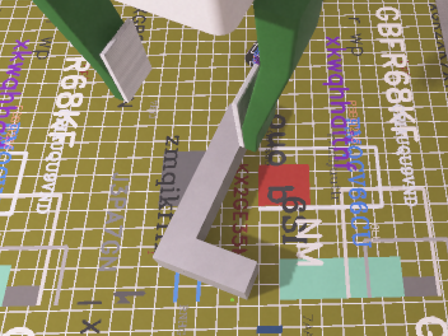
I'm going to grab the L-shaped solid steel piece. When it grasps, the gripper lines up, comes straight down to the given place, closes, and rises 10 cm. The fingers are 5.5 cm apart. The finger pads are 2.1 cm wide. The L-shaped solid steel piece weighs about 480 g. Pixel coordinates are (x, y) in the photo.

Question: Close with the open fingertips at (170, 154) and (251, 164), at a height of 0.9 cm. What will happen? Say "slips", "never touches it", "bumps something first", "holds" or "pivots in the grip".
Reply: holds
